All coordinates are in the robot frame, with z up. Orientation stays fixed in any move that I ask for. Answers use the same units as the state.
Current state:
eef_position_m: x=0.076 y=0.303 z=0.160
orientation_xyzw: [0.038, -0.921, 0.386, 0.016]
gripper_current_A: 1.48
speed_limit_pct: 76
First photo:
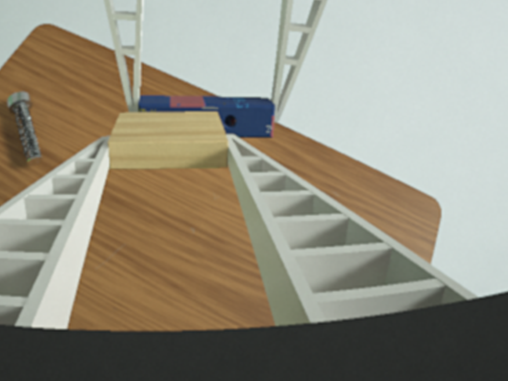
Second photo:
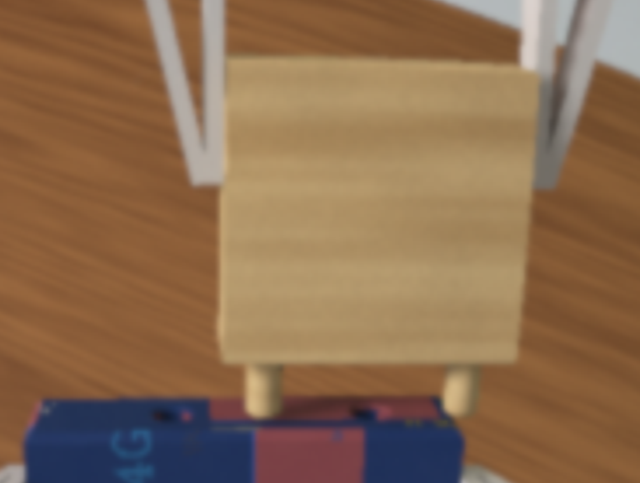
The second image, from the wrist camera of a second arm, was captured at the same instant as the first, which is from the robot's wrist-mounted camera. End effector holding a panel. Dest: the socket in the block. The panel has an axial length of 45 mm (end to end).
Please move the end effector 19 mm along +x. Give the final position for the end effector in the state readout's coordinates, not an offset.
x=0.095 y=0.303 z=0.160
